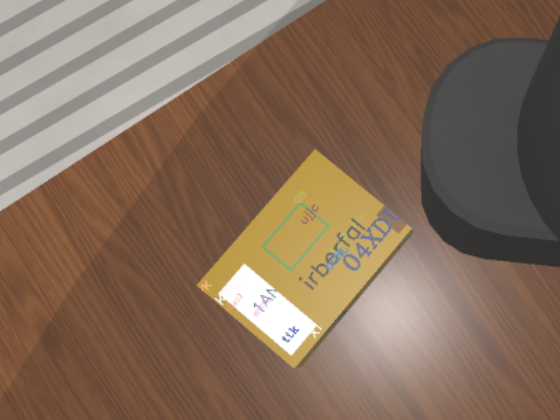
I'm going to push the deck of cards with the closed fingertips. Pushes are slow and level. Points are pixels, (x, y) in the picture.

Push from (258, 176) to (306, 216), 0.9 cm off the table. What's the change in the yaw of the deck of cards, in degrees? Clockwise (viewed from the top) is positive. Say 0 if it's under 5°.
20
